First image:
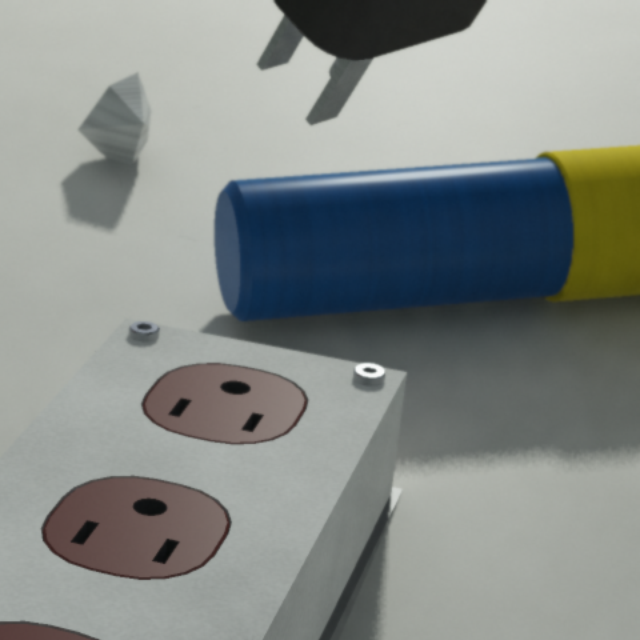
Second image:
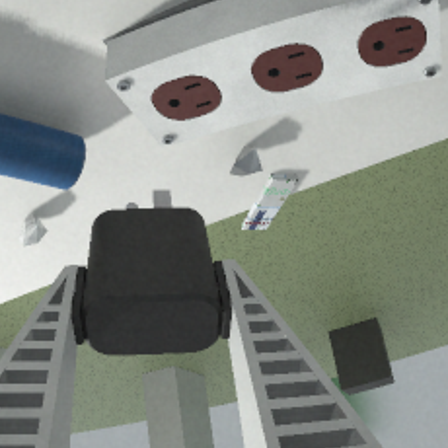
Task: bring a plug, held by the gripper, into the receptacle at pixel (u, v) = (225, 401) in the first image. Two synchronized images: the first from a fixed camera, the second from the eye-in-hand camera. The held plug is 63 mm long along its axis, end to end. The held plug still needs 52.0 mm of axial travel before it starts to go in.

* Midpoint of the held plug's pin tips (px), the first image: (316, 85)
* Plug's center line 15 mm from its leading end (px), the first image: (358, 17)
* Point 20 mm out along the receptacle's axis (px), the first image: (233, 293)
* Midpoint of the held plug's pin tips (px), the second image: (147, 206)
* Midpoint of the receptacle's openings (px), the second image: (186, 99)
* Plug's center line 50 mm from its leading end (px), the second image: (151, 296)
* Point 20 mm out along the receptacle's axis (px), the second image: (189, 136)
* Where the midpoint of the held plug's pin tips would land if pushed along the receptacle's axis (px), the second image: (146, 100)
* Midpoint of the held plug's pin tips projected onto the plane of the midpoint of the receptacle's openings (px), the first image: (290, 372)

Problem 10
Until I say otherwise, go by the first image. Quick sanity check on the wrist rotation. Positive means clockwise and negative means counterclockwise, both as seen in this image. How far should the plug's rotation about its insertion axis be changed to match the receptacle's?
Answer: -26°

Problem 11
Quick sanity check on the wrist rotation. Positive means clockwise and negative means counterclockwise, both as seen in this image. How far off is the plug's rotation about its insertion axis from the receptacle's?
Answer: 26°

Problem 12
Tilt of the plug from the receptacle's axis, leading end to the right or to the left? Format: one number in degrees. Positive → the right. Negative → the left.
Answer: -21

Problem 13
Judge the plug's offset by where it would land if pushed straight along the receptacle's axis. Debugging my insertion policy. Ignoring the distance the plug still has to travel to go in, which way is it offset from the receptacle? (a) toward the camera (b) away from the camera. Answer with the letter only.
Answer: b

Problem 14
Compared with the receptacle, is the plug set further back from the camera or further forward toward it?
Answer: Further back

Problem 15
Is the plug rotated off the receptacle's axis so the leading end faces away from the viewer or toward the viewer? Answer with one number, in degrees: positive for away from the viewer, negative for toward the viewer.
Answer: 21

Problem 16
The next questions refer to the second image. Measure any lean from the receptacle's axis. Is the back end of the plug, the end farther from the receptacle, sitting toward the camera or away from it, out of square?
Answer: Toward the camera

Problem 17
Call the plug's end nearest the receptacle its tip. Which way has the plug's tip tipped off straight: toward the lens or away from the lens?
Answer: Away from the lens, by 29°.
